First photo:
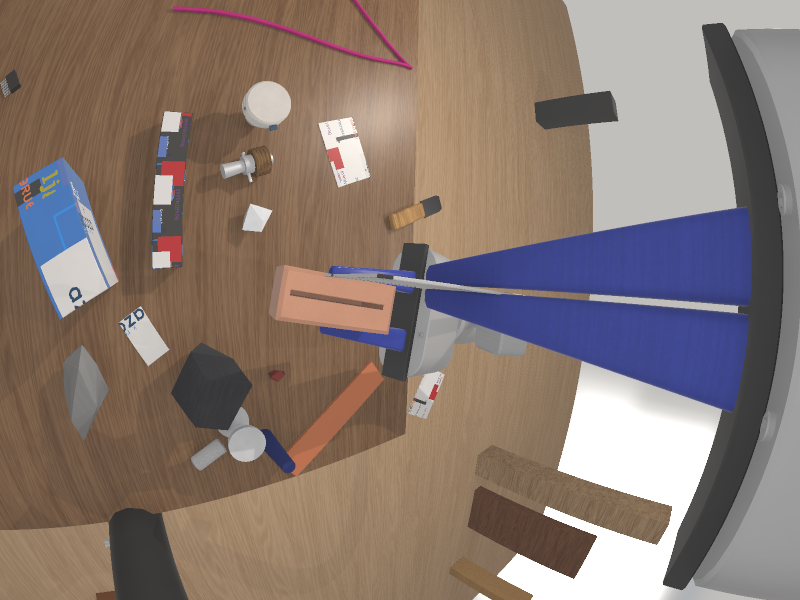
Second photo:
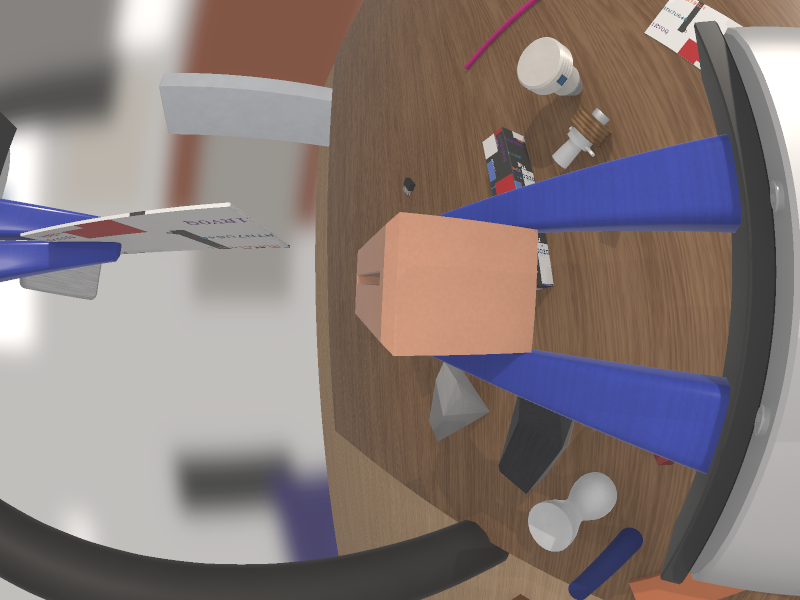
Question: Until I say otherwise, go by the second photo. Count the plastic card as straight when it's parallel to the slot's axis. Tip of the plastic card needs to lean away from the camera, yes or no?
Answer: Yes
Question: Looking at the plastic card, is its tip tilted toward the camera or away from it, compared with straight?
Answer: toward
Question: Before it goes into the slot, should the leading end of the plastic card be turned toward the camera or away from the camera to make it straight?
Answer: away
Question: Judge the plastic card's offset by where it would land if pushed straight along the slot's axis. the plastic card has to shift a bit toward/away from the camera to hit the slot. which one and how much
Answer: away, 7 mm
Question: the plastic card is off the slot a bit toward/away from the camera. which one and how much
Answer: toward, 7 mm
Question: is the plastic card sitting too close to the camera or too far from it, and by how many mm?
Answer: too close to the camera, 7 mm
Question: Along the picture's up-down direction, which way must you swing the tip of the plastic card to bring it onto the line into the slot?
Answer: Downward
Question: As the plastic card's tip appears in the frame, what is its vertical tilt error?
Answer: Tip tilted up
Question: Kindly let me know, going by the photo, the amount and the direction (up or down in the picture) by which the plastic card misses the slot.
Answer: Up, 13 mm
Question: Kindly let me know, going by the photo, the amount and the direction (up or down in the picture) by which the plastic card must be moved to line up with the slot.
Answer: Down, 13 mm
